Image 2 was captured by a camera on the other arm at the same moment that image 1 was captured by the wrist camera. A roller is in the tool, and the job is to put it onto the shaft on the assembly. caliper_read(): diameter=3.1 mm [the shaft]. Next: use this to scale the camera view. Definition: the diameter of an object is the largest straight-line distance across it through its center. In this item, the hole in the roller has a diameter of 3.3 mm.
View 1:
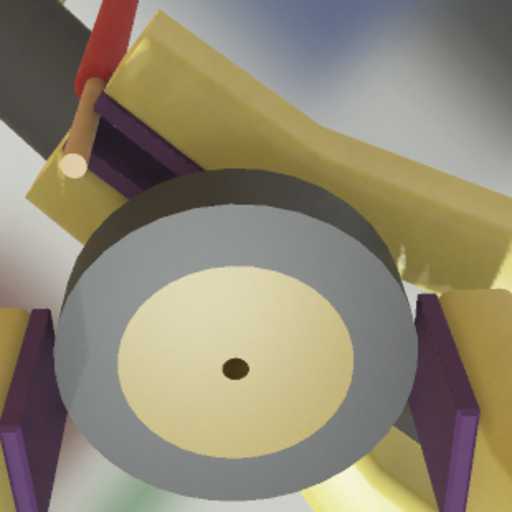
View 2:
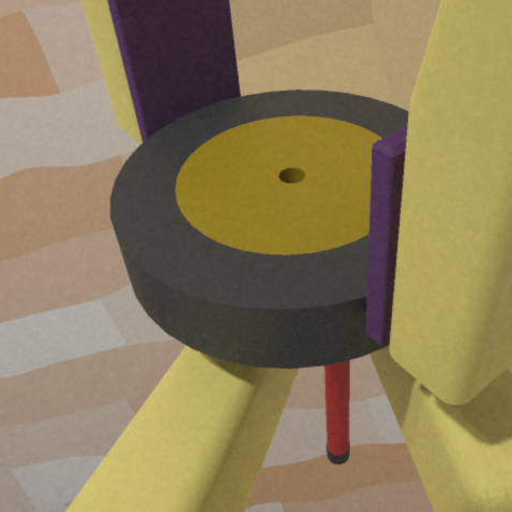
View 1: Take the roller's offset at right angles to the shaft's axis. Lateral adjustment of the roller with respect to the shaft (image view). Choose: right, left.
Left

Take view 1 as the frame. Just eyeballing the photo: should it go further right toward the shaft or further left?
It should go further left.

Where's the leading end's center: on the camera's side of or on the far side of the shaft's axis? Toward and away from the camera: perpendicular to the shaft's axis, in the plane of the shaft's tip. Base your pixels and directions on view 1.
Far side

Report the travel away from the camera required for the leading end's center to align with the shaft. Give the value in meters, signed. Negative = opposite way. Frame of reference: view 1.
-0.0196
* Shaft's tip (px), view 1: [73, 165]
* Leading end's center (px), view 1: [233, 322]
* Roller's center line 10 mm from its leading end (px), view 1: [235, 367]
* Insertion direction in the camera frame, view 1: [0.00, -0.57, 0.82]
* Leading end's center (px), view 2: [296, 237]
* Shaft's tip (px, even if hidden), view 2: [333, 125]
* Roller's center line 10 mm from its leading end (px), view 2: [292, 177]
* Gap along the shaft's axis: 0.0001 m
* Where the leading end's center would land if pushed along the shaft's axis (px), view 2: [296, 237]
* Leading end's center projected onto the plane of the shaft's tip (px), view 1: [233, 322]

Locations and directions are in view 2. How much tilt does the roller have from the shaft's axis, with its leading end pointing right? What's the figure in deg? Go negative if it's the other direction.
0
